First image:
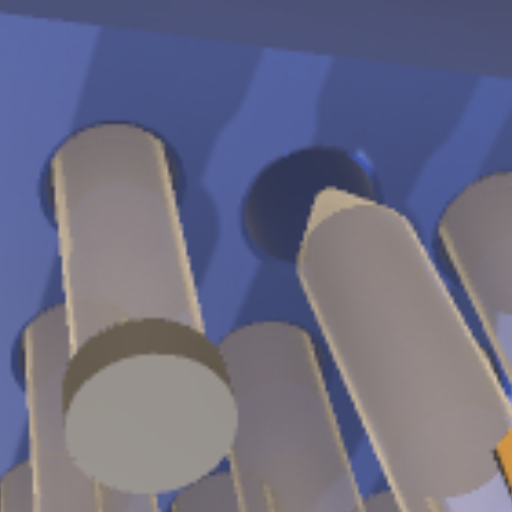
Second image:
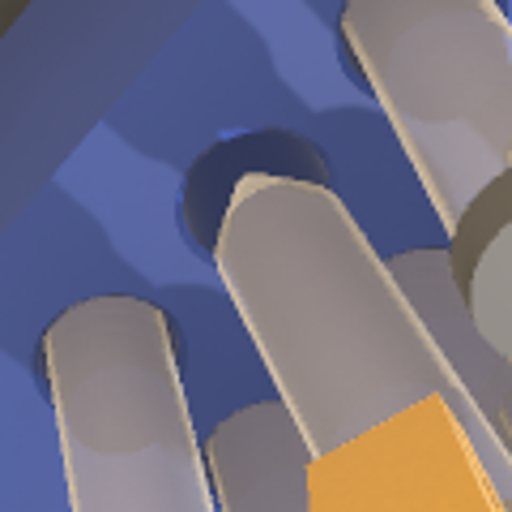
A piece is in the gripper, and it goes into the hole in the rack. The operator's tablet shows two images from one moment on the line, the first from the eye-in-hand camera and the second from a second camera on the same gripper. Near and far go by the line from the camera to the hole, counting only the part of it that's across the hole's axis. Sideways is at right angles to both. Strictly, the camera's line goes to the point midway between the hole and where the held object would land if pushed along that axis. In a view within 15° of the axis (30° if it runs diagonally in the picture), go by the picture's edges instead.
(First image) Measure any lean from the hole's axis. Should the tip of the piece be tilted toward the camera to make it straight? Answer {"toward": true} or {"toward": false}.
{"toward": false}
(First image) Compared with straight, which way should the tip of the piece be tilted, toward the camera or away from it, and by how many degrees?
Away from the camera, 4°
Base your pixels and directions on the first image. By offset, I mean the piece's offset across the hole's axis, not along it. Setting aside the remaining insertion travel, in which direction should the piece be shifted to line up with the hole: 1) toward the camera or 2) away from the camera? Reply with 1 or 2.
2
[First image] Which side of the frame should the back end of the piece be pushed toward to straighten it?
Left
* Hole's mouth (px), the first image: (311, 211)
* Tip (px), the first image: (328, 200)
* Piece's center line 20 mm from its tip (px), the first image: (379, 302)
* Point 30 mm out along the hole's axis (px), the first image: (365, 361)
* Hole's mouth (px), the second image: (257, 202)
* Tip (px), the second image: (251, 188)
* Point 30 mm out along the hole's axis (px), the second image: (322, 378)
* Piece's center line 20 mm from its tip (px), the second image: (310, 290)
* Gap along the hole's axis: 1.4 mm
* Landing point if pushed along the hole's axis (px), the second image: (248, 181)
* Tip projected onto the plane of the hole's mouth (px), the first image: (326, 194)
